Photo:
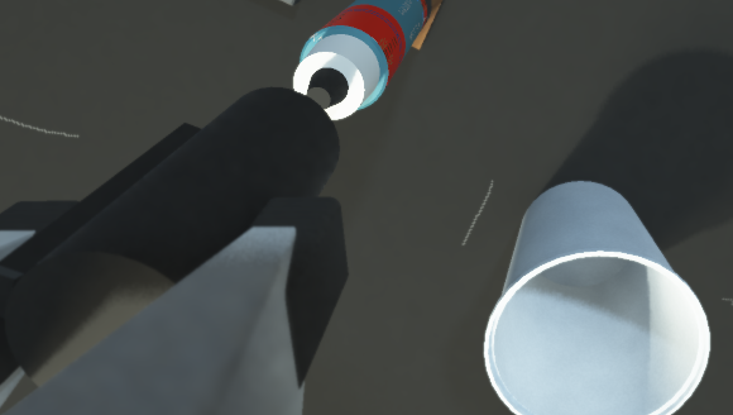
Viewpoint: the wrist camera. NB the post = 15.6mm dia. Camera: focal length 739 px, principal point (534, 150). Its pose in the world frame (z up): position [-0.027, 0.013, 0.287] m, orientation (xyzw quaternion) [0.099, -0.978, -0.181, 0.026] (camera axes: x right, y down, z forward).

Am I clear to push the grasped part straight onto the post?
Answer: Yes. It's lined up and straight, so push it straight on.
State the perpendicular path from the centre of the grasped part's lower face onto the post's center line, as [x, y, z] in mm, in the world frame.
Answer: [0.1, -0.3, 0.0]
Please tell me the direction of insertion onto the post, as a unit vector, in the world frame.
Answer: [0.00, 0.00, -1.00]
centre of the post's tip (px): (318, 99)
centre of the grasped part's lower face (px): (281, 142)
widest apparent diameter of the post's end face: 26 px
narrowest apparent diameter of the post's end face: 23 px
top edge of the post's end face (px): (316, 87)
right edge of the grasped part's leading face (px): (339, 142)
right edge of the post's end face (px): (330, 98)
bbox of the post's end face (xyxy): [305, 87, 330, 110]
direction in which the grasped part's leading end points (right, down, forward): [-0.01, -0.36, 0.93]
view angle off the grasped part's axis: 27 deg
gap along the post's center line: 22.8 mm
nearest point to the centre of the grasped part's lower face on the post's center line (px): (281, 141)
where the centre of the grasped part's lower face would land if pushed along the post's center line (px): (318, 100)
